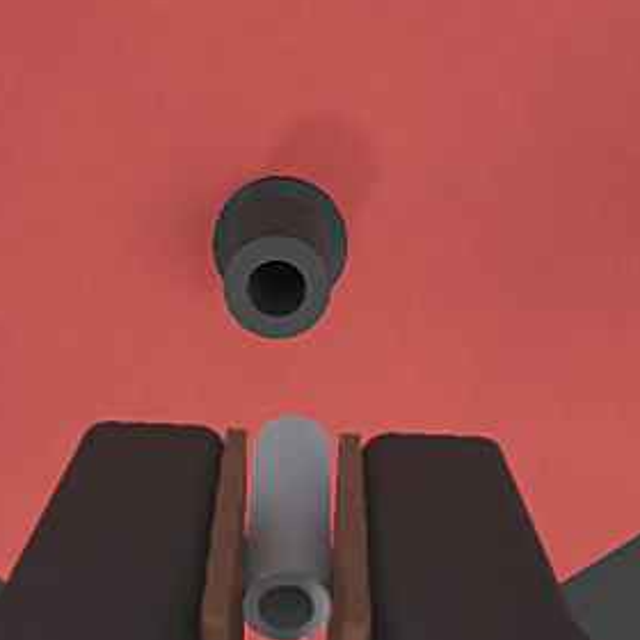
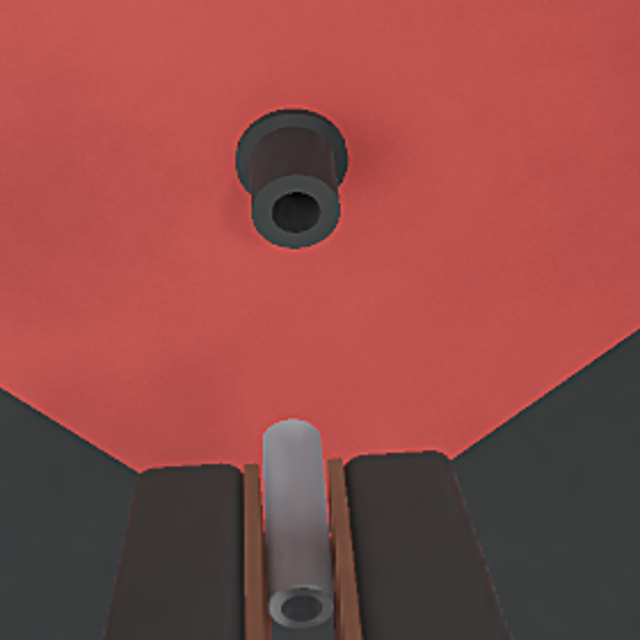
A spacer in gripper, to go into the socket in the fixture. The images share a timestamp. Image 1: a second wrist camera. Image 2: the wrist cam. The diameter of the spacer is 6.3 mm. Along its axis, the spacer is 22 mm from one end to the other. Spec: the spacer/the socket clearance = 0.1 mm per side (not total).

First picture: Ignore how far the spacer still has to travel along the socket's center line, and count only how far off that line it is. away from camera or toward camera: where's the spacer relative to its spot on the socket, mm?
toward camera, 2.5 mm
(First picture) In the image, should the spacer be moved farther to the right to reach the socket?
No
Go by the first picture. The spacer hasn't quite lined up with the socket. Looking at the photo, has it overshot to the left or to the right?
It has overshot to the right.
